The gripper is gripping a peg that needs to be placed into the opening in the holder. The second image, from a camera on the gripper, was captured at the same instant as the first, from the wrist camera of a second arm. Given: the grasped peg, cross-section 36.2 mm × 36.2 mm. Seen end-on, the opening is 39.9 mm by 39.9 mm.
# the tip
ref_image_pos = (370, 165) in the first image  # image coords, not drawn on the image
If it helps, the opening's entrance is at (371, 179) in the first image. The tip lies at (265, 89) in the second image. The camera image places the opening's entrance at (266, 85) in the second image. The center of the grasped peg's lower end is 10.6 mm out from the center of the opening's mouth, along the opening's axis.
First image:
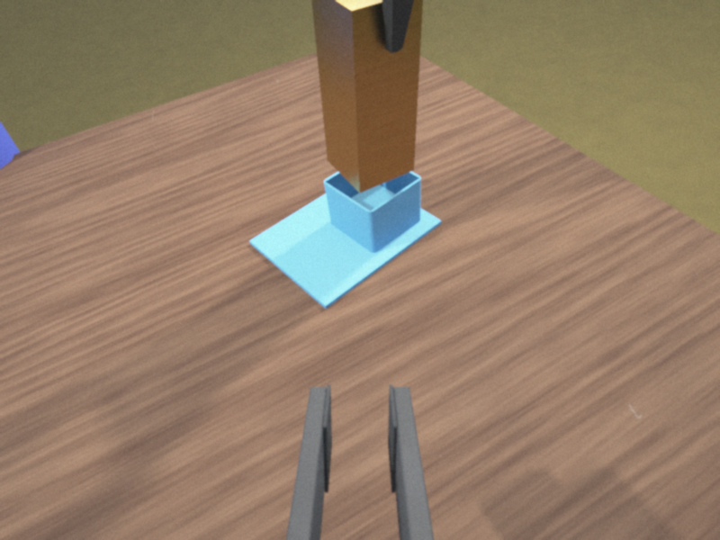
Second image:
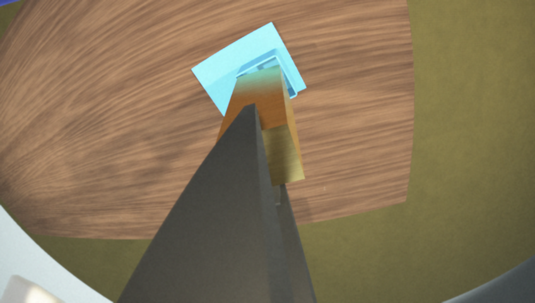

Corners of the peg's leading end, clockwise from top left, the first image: (327, 160), (379, 140), (413, 170), (359, 193)
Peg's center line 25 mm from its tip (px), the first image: (369, 127)
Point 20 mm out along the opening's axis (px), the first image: (369, 151)
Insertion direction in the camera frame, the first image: [0.08, 0.68, 0.73]
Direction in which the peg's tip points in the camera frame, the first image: [0.03, 0.67, 0.74]
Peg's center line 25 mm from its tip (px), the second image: (264, 102)
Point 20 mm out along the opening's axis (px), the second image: (264, 93)
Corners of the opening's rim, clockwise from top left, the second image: (235, 77), (275, 56), (296, 94), (257, 112)
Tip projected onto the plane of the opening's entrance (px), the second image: (265, 85)
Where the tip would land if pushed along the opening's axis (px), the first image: (371, 180)
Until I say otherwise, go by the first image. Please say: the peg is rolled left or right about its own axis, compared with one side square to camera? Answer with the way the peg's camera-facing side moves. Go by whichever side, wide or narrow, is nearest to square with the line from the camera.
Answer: Right
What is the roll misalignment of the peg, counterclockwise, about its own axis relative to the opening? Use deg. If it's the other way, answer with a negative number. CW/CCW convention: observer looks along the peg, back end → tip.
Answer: -10
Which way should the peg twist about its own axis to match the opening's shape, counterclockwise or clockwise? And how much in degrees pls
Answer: 10° counterclockwise
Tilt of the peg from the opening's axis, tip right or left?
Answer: Left
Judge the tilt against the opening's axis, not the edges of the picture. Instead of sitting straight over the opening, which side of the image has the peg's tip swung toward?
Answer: Left
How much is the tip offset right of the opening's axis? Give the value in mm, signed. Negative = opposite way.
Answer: -0.4
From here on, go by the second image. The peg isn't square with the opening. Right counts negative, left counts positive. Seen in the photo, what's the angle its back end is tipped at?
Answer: -3°
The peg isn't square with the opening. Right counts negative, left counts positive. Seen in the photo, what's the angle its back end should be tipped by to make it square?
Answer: 3°
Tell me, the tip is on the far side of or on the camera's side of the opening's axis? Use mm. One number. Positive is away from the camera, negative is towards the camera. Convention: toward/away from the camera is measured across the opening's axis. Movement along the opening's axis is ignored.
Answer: 0.1
